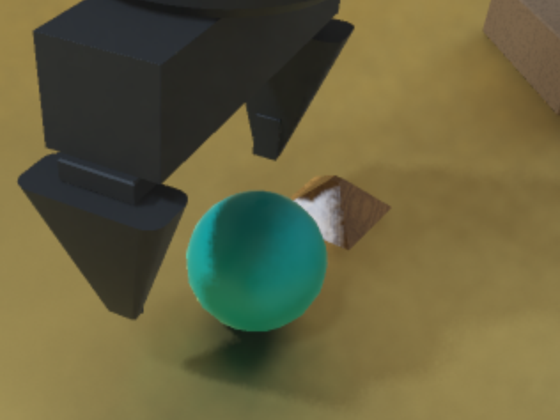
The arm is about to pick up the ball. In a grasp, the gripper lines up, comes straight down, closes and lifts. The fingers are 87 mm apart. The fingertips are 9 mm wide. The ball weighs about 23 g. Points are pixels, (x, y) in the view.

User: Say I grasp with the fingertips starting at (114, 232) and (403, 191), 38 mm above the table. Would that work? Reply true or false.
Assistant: false
